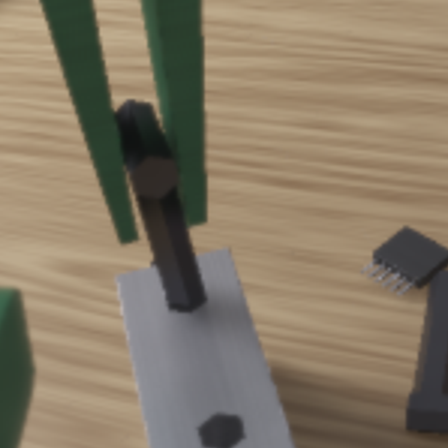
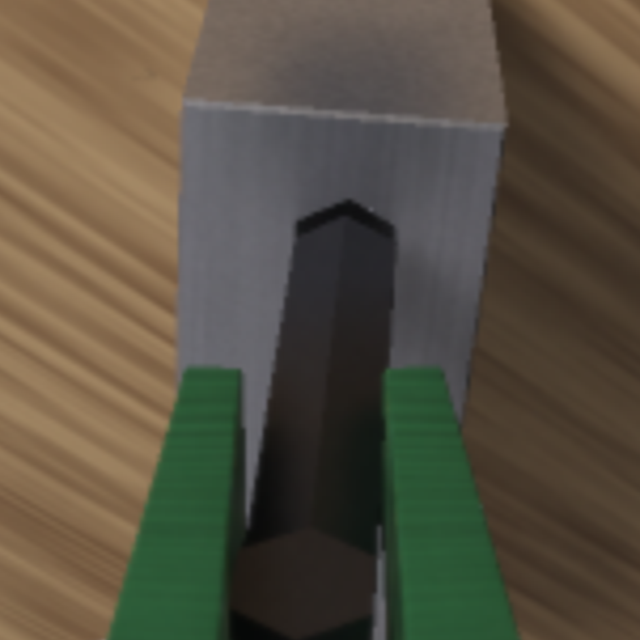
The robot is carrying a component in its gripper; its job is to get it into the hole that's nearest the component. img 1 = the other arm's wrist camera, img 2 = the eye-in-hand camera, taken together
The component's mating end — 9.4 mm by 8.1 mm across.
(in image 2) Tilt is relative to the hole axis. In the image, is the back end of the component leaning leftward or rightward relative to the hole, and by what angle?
Leftward, 2°
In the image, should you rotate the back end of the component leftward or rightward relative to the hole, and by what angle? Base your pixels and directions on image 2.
Rightward, 2°
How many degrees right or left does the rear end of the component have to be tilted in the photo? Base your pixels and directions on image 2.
2° right.
